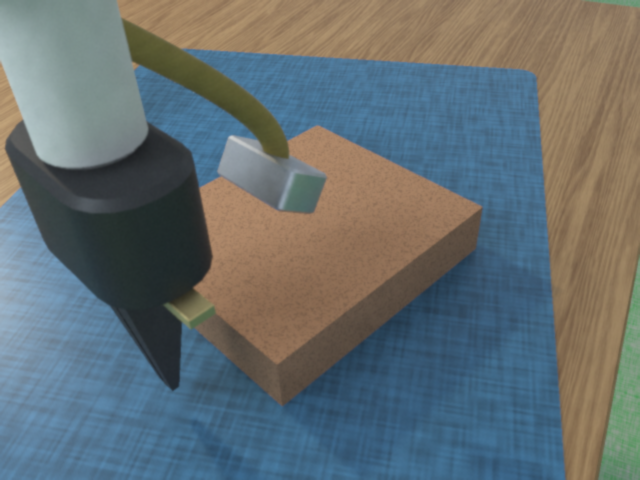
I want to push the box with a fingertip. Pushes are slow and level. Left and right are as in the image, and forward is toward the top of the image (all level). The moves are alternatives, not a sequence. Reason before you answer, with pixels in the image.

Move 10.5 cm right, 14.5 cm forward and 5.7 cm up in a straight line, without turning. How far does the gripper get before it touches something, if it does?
Path of the gripper's tip: [169, 383] to [344, 154]
Height above the table: 1.5 cm to 7.2 cm
After 4.0 cm, a finger hits the box at [221, 317].
Answer: About 4.0 cm

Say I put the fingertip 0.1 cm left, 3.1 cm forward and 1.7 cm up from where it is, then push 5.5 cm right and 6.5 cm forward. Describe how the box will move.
Center of mass: [303, 239]
Path: [171, 321] to [271, 247]
Looking along the push, its line passes 0.1 cm left of the center of mass.
That leaves almost no lever to turn it.
Answer: It slides along with almost no turn.
